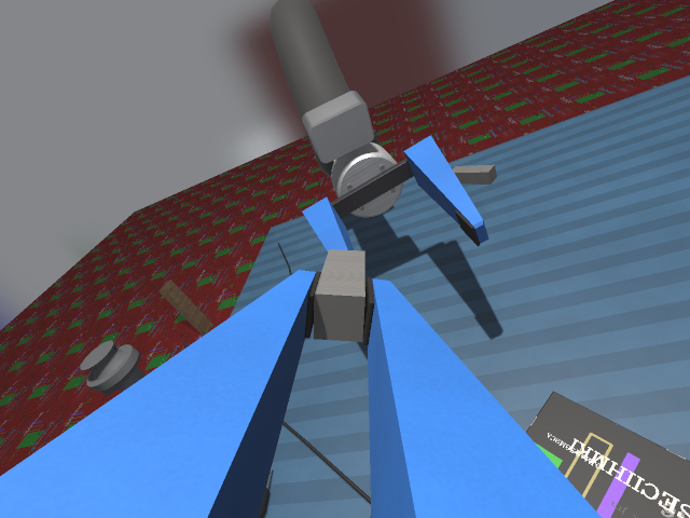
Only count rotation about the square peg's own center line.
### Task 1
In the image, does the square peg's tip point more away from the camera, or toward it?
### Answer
away
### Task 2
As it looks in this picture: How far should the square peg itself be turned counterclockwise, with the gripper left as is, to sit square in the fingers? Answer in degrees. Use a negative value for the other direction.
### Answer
-4
